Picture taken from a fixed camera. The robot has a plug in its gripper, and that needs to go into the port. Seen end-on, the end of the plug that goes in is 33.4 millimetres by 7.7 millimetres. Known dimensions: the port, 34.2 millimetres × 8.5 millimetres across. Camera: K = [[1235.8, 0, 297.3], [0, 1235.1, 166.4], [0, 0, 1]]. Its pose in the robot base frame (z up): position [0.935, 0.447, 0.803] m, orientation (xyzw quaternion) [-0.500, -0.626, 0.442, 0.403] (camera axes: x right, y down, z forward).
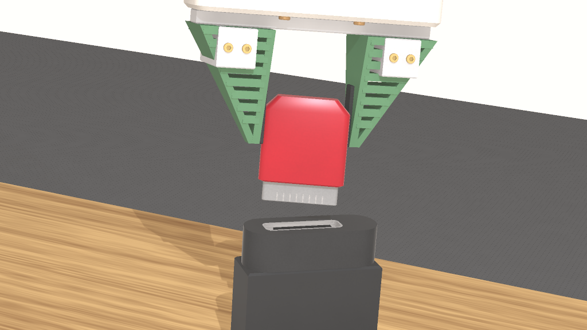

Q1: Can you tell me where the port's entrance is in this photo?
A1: (302, 225)
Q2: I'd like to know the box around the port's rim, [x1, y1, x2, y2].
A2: [264, 220, 340, 229]
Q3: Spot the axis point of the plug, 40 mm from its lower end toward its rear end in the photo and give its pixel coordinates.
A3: (306, 112)
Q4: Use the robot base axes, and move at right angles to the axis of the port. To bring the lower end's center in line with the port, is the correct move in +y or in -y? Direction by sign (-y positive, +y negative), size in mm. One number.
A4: -3
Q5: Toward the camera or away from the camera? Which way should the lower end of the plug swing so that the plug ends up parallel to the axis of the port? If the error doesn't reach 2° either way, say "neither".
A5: Away
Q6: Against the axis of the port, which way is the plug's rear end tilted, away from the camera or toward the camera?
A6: Away
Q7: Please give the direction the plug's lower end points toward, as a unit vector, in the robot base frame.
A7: [0.13, 0.00, -0.99]
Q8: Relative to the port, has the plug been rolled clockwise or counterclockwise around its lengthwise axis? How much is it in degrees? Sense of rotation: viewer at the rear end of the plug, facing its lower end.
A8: Clockwise, 17°
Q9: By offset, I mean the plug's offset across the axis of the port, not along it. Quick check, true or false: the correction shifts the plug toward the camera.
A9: True
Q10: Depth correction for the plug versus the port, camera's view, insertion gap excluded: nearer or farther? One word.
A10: nearer
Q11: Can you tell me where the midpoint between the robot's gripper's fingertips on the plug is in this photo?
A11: (302, 144)
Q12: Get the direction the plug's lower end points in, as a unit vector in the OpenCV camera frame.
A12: [-0.08, 0.98, 0.16]
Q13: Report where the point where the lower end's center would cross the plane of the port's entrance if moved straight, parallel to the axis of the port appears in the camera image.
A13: (297, 223)
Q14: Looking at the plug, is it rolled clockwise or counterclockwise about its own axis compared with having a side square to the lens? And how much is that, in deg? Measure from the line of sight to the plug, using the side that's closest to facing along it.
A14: Counterclockwise, 2°
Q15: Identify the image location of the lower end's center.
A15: (299, 201)
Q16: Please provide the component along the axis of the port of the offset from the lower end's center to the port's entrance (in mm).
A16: 10 mm
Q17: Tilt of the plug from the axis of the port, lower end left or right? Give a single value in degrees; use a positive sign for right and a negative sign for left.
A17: -1
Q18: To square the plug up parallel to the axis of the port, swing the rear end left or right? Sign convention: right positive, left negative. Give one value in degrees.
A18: -1
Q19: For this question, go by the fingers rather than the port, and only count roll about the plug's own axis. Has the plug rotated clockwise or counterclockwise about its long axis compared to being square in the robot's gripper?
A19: Clockwise
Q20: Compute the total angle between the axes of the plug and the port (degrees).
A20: 7°
